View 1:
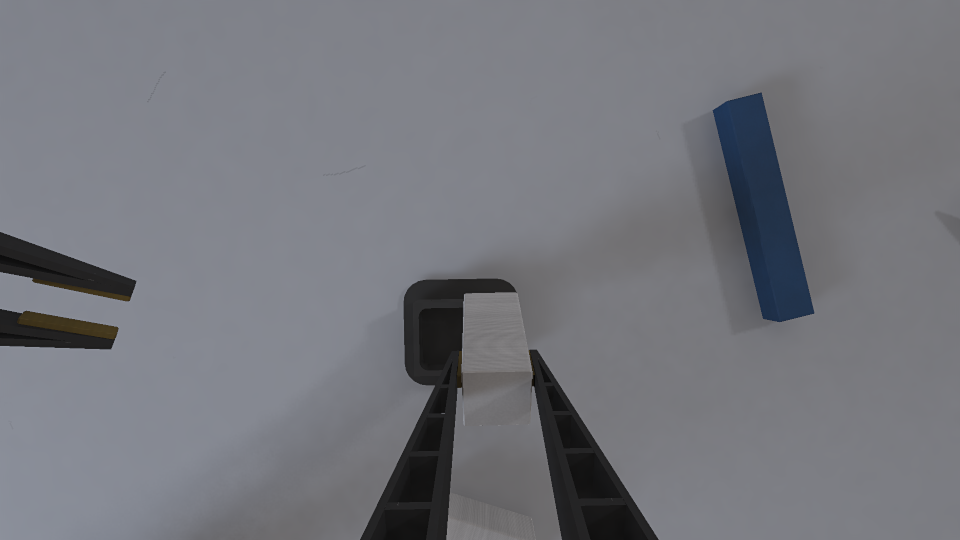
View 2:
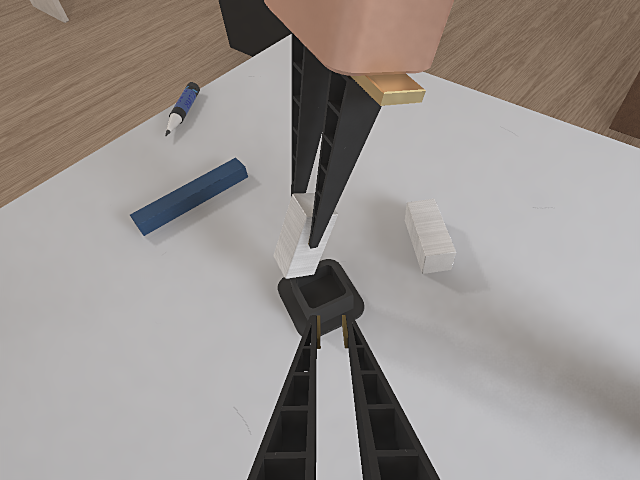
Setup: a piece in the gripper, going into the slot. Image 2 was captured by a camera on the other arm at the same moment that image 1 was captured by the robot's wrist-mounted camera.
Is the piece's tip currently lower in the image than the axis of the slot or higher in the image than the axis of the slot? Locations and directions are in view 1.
higher
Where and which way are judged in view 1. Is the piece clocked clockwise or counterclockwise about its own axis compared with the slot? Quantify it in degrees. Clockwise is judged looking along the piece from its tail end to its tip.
0 degrees
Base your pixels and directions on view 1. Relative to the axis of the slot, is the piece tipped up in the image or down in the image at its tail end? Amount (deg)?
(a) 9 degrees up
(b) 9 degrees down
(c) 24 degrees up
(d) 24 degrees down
d
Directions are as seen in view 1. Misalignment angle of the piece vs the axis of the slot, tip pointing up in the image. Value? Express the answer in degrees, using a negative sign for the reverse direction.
+24
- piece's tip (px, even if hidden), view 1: (491, 315)
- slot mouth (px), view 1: (450, 339)
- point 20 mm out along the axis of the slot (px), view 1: (447, 346)
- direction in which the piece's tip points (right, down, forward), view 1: [-0.03, -0.42, 0.91]
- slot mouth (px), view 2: (320, 285)
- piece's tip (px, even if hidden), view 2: (293, 265)
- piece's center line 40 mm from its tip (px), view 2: (308, 223)
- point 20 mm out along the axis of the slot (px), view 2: (318, 270)
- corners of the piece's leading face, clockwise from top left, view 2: (273, 255), (301, 252), (313, 274), (285, 278)
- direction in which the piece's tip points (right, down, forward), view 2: [-0.29, 0.73, 0.62]
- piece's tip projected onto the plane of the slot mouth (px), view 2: (295, 273)
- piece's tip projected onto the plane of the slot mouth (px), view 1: (490, 313)
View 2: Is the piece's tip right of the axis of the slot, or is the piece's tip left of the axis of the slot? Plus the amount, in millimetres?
left, 17 mm
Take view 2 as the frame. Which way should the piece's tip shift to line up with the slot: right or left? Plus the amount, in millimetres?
right, 17 mm
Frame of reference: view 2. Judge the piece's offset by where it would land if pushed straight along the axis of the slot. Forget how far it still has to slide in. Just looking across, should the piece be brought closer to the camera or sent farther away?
closer
